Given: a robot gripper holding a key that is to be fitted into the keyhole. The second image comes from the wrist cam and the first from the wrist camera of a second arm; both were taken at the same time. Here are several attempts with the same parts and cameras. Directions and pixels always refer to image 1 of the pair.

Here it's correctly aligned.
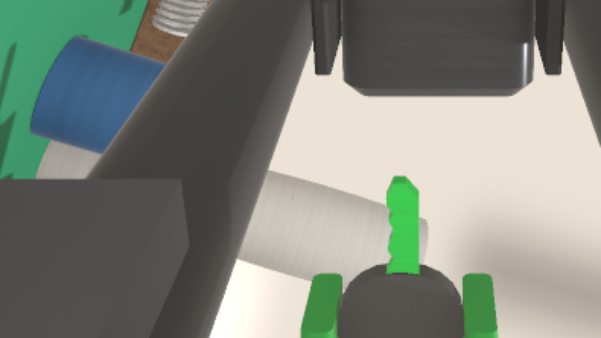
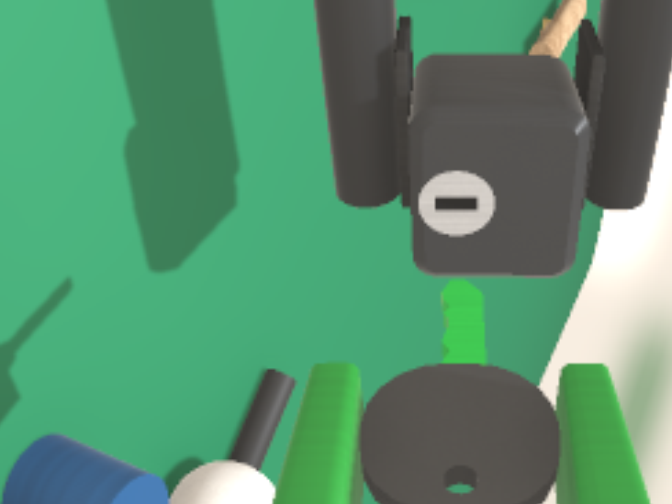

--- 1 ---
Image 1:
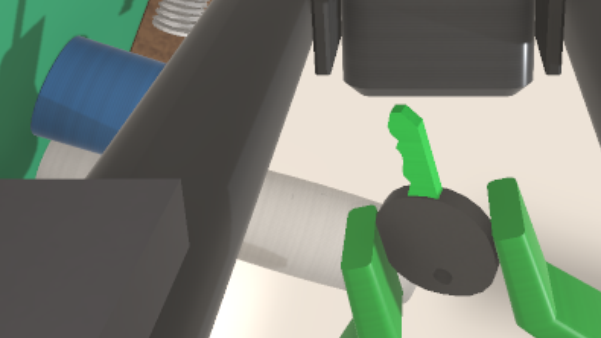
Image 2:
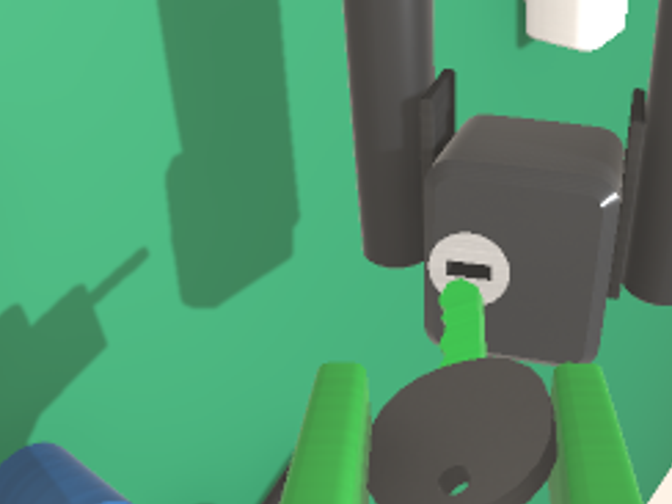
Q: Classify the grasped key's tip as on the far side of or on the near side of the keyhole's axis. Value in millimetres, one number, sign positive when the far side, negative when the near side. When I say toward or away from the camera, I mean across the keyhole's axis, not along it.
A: -1.7

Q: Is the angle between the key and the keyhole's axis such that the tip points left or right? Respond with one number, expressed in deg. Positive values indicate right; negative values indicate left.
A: -14

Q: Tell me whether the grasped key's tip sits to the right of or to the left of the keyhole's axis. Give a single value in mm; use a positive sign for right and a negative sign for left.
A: -0.1

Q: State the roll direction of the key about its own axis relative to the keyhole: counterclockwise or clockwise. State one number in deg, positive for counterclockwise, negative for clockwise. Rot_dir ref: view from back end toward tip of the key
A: 22

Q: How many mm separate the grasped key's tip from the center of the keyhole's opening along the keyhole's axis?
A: 8.4 mm

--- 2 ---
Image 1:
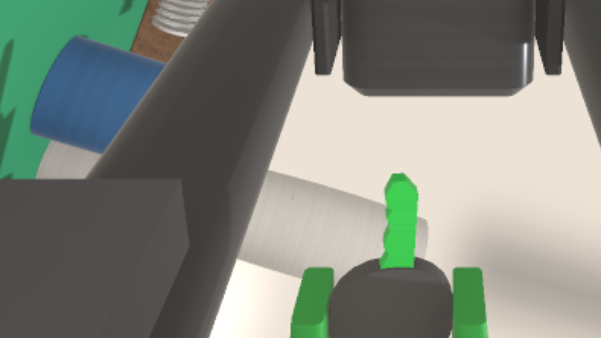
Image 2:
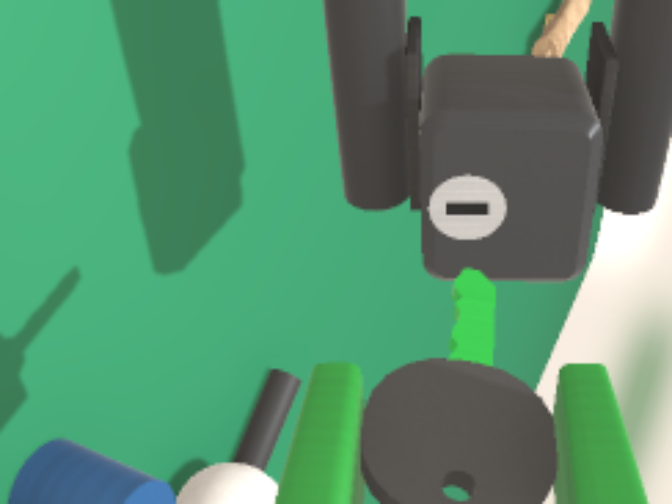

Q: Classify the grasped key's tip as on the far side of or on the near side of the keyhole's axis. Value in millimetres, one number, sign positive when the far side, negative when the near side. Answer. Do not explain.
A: -2.1

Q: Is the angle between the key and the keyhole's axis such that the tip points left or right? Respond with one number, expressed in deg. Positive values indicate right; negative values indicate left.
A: 3

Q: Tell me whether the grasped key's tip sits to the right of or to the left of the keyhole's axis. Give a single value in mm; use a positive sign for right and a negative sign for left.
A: -0.1

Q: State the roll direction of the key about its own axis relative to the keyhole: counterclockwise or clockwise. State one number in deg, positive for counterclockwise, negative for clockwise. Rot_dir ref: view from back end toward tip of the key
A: -10

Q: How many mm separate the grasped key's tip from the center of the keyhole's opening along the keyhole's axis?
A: 21.4 mm

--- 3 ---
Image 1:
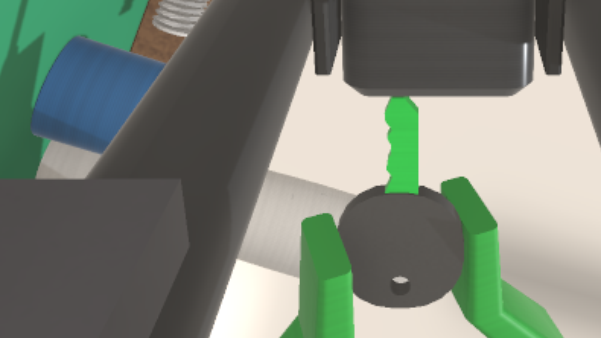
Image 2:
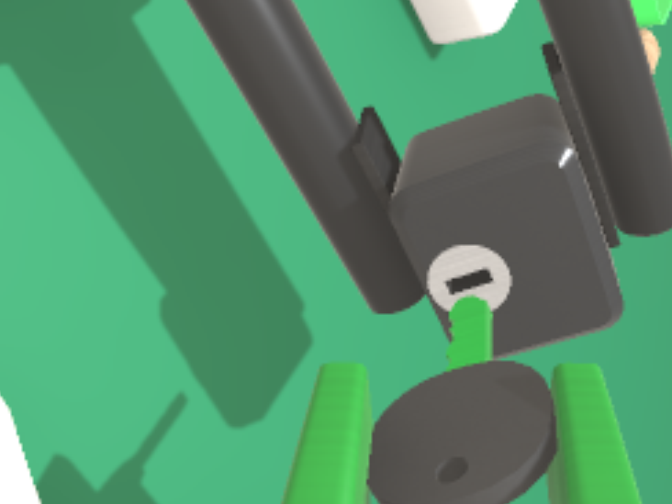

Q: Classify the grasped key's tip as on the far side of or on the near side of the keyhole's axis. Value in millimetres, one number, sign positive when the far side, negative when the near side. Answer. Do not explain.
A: -0.1

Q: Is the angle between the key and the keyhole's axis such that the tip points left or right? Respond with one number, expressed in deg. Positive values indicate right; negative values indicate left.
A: 0

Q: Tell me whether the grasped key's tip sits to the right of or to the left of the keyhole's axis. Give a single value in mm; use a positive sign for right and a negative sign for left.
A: 0.0

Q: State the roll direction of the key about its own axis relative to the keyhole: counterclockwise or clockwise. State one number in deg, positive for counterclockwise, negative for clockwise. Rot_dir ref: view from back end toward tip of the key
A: 0

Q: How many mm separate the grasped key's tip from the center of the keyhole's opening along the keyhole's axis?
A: 6.7 mm

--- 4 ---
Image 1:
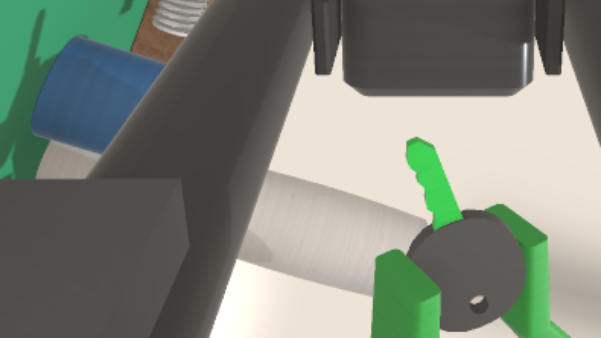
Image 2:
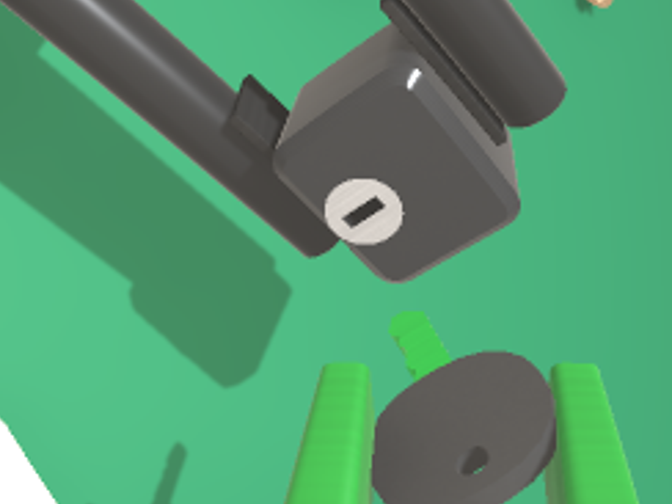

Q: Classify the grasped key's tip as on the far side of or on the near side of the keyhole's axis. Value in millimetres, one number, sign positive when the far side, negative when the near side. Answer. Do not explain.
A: 9.0

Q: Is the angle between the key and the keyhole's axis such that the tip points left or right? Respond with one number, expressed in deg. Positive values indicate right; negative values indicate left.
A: -20

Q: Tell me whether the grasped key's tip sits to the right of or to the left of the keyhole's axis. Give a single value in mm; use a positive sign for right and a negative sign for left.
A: 2.5

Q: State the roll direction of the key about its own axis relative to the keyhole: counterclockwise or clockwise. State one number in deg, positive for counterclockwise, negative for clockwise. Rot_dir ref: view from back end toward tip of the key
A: -11

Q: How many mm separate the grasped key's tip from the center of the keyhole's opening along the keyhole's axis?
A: 20.5 mm

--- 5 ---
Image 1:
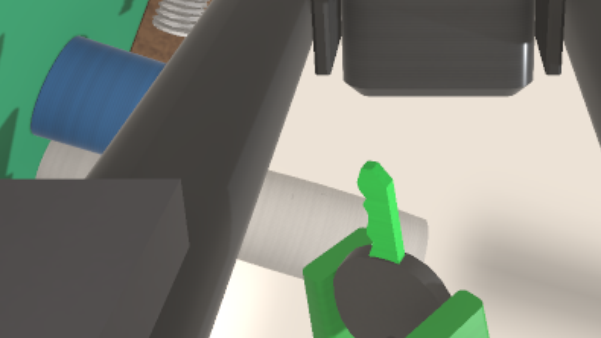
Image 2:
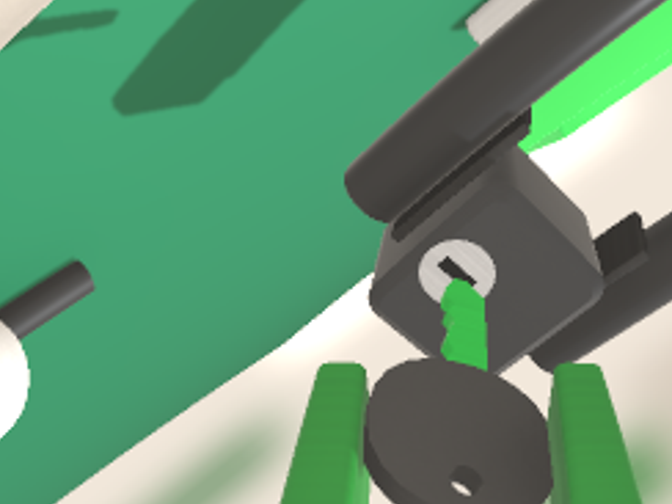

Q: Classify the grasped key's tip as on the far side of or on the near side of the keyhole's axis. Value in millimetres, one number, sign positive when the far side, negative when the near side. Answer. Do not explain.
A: -5.2

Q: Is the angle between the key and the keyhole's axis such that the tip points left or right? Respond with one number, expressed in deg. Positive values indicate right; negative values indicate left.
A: -7

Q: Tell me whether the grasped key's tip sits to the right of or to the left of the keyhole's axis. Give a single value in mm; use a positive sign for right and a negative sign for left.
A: -5.2

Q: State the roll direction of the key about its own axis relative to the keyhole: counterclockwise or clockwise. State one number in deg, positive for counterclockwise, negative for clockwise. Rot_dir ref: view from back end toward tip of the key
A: 26

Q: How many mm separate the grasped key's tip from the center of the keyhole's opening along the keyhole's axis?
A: 17.0 mm
